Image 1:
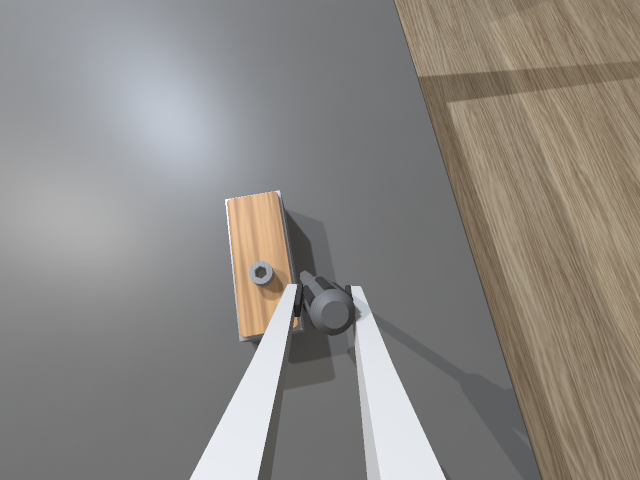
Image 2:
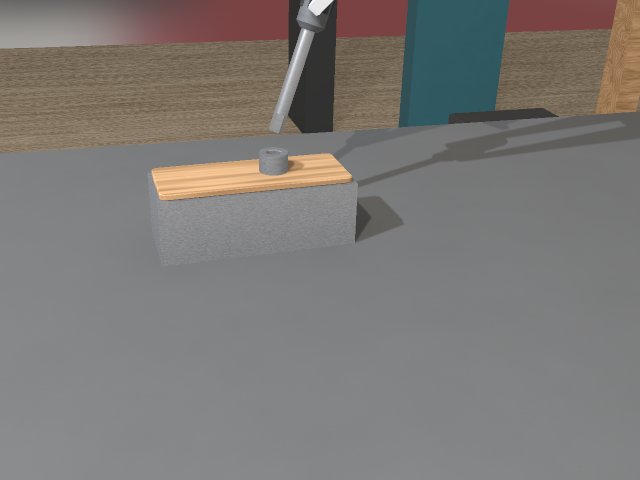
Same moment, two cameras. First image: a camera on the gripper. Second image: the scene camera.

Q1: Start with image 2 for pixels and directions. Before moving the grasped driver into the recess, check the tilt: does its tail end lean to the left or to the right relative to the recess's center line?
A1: right
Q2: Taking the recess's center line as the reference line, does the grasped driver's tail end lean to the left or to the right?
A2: right
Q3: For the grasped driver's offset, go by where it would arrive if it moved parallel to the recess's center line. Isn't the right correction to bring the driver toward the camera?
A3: Yes
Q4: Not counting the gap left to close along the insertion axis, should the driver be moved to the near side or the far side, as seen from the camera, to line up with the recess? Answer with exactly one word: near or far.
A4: near
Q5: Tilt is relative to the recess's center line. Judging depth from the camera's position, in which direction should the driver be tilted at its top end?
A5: Toward the camera's position
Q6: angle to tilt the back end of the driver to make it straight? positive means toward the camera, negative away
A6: +10.9°
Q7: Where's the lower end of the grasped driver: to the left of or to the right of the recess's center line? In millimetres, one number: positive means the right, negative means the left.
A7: +0.6
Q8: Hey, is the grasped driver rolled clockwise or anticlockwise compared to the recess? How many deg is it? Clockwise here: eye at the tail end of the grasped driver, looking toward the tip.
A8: 12.1° clockwise
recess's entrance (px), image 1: [260, 272]
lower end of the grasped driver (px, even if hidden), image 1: [304, 276]
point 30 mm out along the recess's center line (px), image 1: [250, 260]
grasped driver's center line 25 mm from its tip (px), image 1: [309, 282]
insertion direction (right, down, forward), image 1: [0.01, 0.31, 0.95]
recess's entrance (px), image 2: [273, 152]
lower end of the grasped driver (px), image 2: [274, 132]
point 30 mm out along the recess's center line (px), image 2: [273, 92]
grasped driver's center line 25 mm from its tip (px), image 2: [289, 86]
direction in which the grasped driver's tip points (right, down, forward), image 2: [-0.33, 0.91, 0.24]
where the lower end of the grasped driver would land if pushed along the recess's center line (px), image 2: [274, 134]
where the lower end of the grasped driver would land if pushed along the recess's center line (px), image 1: [304, 276]
